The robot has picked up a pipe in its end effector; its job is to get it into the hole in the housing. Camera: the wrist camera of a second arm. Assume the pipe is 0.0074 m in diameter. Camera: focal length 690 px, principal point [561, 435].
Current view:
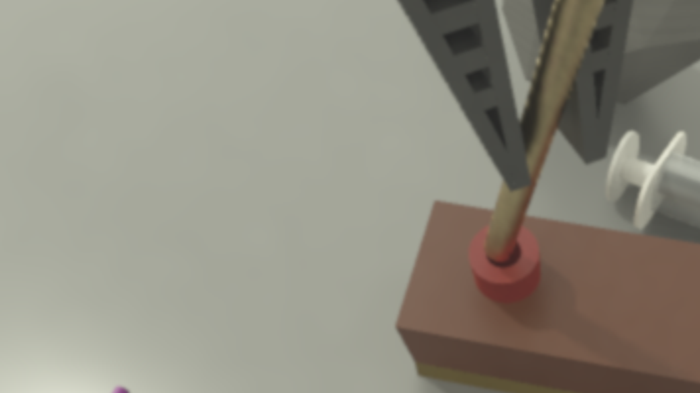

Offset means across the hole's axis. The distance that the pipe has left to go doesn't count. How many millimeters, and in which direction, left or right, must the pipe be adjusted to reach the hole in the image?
1 mm, right

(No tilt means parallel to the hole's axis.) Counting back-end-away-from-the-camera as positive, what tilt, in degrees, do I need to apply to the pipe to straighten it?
3 degrees

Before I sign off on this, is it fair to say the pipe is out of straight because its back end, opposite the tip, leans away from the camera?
No

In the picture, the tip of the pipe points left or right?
left

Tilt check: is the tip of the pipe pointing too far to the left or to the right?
left

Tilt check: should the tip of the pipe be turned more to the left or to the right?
right
